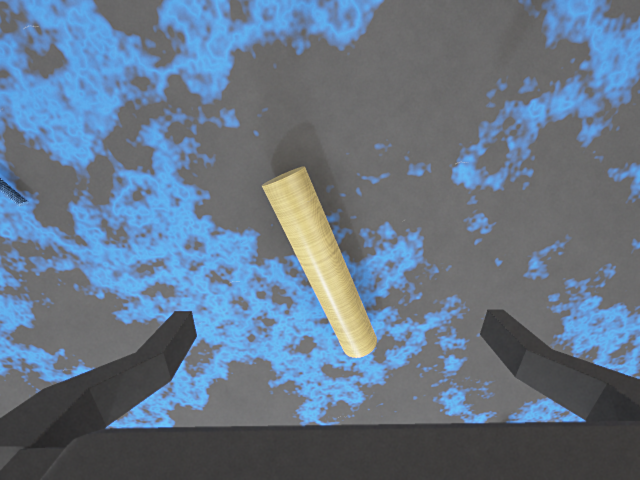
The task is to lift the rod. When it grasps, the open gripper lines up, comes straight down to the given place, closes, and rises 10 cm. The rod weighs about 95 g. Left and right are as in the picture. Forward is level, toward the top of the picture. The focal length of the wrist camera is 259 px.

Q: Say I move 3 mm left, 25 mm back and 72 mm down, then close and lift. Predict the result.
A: The fingers miss it, and close on air.

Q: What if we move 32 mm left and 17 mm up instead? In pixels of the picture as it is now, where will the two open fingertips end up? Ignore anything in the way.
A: (65, 363) and (415, 360)

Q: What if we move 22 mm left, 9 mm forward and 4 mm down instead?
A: (135, 297) and (427, 296)

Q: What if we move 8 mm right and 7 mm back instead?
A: (218, 337) and (499, 335)

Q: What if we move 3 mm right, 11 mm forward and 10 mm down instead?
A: (208, 284) and (482, 284)

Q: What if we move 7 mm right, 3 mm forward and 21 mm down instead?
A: (229, 286) and (472, 286)

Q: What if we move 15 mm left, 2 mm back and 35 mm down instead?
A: (194, 279) and (410, 279)

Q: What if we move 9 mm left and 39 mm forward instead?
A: (144, 226) and (486, 227)
